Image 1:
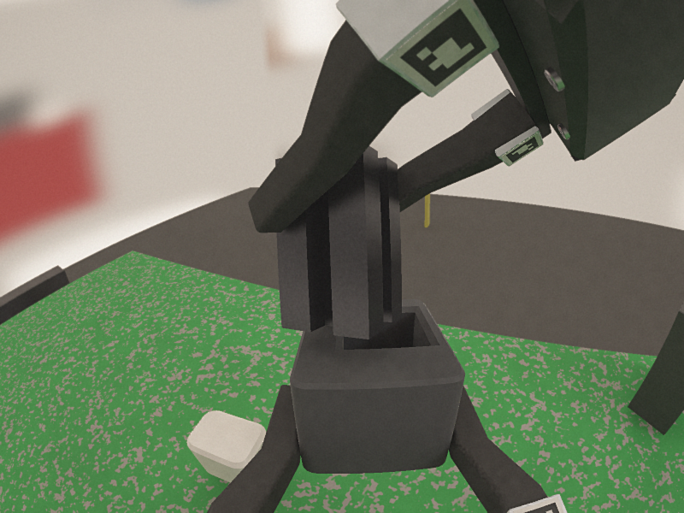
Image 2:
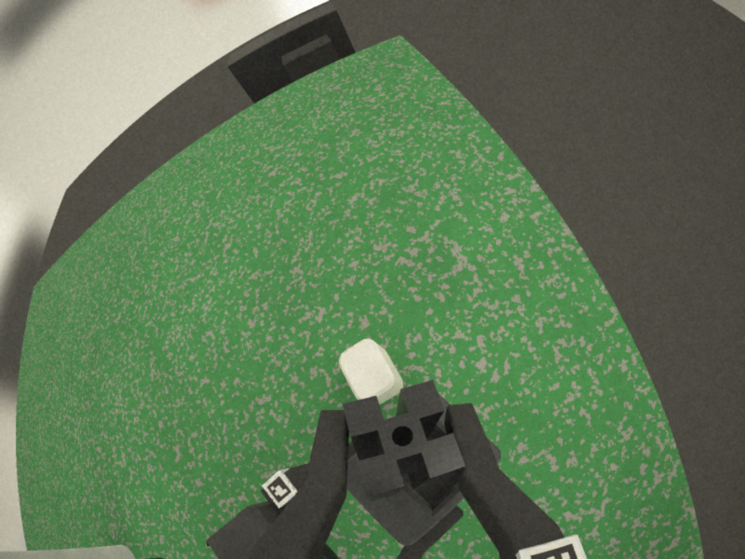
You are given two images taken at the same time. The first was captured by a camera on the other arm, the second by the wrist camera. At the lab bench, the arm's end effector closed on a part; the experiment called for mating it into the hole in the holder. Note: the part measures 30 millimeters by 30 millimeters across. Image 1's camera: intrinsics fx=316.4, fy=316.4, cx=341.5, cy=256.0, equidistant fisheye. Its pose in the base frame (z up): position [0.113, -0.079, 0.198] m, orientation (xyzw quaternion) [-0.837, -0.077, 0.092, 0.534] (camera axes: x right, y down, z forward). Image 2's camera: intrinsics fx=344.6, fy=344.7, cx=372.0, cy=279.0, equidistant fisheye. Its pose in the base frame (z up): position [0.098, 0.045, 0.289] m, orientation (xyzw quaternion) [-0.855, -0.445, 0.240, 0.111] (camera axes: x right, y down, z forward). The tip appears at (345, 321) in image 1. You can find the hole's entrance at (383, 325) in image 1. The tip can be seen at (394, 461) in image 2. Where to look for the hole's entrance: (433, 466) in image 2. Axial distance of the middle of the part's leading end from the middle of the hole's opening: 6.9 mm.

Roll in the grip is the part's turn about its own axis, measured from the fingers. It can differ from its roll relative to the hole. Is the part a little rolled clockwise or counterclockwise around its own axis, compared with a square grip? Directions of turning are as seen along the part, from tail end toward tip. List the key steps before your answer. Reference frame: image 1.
Across its tip, its midline runs from (307, 317) to (387, 325)
Square in the fingers, that would run from (314, 315) to (382, 328)
So it's rolled about 14° counterclockwise
=> counterclockwise
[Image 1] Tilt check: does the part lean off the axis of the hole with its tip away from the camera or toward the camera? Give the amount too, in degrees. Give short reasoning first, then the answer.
Tip at (345, 321)
30 mm back along its center line: (342, 231)
If it were straight, that would be at (342, 232)
The difference has a component of 3.0 px away from the camera
At about 0.54 px/mm, that's 3.0 / 0.54 = 5.6 mm
Its tail end leans asin(5.6 / 30) = 11° that way, so its tip points toward the camera
=> 11° toward
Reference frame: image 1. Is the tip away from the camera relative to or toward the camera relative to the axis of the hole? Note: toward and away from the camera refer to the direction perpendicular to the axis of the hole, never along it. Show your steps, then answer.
Tip at (345, 321), hole at (383, 325)
Gap along the axis ≈ 6.9 mm
Pushed straight in, it lands at (345, 339)
Its miss has a component of 14.3 px toward the camera
Scale that way ≈ 1.28 px/mm
Offset = 14.3 / 1.28 = 11.2 mm
=> toward
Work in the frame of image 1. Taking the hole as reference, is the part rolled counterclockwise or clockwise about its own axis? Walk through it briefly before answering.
Across its tip, its midline runs from (307, 317) to (387, 325)
Matched to the hole, that would run from (300, 322) to (390, 319)
So it's rolled about 27° clockwise
=> clockwise
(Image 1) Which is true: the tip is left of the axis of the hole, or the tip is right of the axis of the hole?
left
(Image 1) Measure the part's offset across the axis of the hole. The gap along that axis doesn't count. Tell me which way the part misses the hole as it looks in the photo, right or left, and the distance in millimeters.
Left, 13.3 millimeters
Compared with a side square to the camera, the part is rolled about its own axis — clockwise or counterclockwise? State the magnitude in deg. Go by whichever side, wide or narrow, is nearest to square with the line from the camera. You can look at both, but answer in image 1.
28° clockwise
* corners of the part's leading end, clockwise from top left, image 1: (281, 327), (329, 309), (402, 314), (369, 339)
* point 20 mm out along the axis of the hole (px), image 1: (384, 274)
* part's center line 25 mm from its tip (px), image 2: (397, 452)
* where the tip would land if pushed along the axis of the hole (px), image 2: (396, 461)
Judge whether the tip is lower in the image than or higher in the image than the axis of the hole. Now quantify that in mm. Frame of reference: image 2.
3.2 mm higher
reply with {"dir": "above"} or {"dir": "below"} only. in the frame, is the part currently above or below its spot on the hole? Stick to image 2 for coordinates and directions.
{"dir": "above"}
